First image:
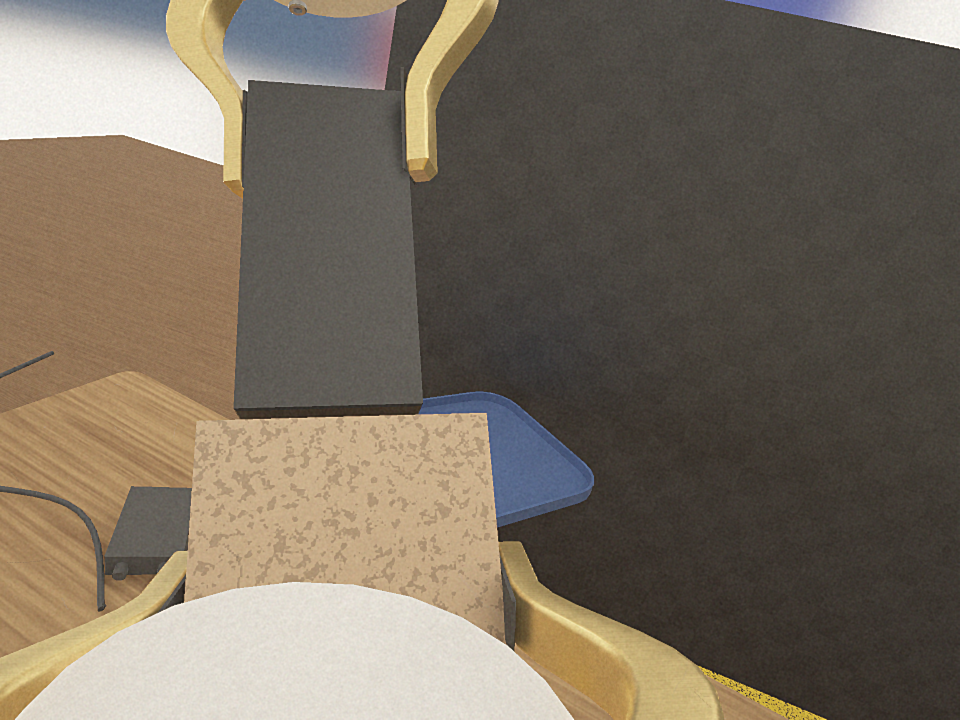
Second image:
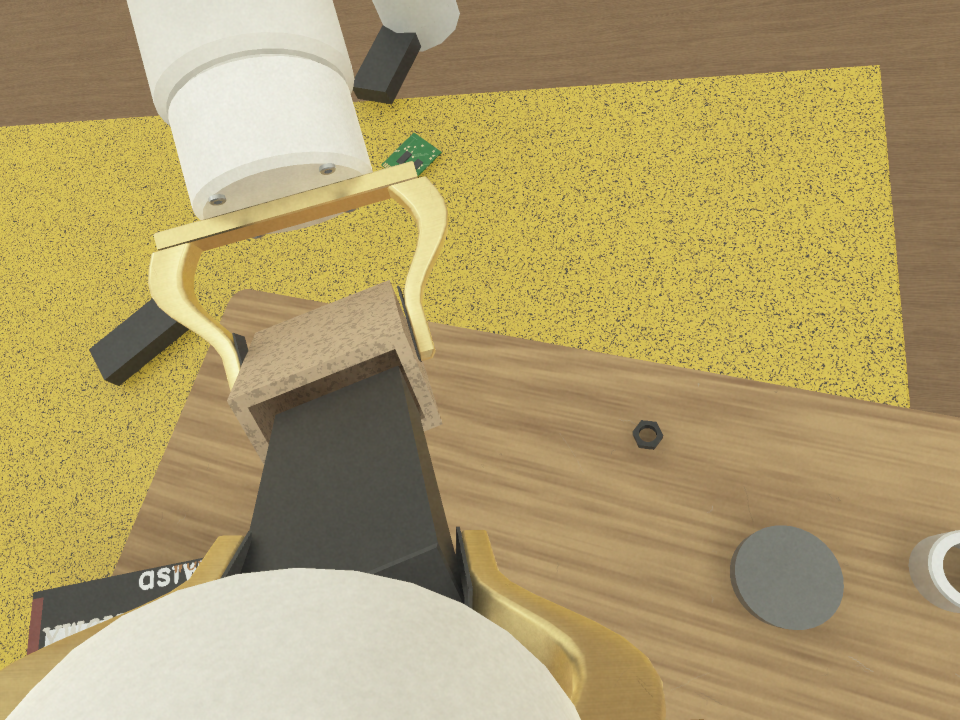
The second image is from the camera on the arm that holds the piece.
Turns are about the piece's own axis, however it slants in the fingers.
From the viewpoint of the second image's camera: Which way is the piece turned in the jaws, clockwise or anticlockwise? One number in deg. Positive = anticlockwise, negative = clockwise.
22
